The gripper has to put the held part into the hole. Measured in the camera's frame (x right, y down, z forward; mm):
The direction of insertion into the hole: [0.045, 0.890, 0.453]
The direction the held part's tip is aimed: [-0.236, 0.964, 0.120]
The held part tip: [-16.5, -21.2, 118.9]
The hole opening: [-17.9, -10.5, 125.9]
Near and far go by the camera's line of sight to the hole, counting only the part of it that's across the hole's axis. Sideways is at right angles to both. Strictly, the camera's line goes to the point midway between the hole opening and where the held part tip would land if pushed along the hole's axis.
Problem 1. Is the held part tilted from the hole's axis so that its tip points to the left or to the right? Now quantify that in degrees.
left, 19°
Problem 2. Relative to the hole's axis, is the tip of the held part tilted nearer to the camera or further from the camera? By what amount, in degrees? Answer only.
nearer, 17°
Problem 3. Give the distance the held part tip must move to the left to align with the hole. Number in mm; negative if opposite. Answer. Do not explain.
1.8
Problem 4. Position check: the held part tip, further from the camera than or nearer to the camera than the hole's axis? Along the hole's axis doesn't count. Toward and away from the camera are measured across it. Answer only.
nearer
